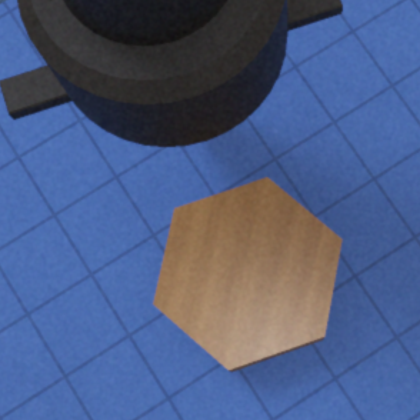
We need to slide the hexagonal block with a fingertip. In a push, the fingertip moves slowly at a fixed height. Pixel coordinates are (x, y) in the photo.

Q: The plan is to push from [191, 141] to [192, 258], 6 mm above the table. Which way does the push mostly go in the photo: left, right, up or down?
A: down

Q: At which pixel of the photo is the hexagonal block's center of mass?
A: [249, 274]

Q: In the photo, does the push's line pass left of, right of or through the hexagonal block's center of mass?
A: Left of it

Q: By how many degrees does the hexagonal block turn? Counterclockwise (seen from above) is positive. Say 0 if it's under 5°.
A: 18
